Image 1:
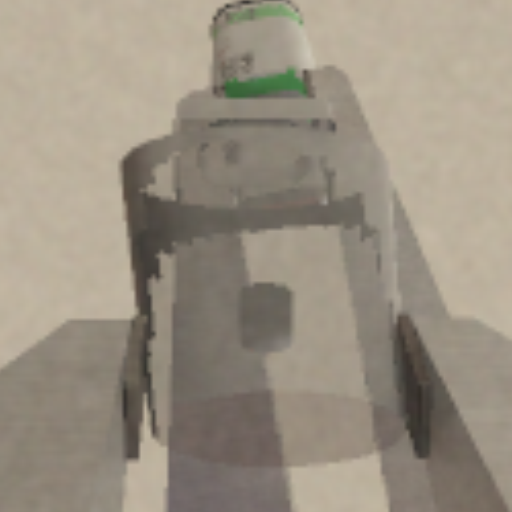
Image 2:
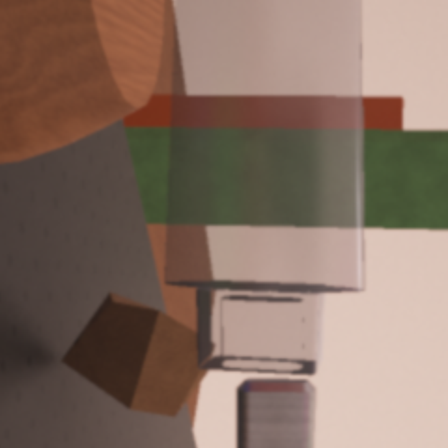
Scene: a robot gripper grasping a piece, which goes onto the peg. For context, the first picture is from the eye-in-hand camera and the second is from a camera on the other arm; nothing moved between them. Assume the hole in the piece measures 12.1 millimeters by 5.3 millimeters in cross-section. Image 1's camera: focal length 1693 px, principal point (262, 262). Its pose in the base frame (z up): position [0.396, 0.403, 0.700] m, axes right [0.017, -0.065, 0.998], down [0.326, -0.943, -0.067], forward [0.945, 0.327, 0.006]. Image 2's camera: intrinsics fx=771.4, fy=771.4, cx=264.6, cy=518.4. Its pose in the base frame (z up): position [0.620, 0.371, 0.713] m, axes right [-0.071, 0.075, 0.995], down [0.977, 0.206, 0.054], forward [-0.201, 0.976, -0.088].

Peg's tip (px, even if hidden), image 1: (283, 211)
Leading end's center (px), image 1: (252, 143)
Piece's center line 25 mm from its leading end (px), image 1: (258, 199)
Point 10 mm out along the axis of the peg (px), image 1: (286, 235)
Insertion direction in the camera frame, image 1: [-0.03, -0.29, 0.96]
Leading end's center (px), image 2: (261, 364)
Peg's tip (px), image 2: (276, 380)
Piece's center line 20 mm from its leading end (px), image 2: (263, 221)
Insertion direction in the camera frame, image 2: [-0.01, 0.91, 0.41]
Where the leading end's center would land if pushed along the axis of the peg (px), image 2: (261, 365)
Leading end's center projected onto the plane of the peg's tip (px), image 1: (252, 143)
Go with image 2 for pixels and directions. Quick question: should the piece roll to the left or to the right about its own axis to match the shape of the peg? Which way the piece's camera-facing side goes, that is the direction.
Right
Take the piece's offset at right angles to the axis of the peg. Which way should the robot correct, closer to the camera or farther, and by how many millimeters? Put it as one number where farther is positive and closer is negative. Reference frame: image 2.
-8.6 mm
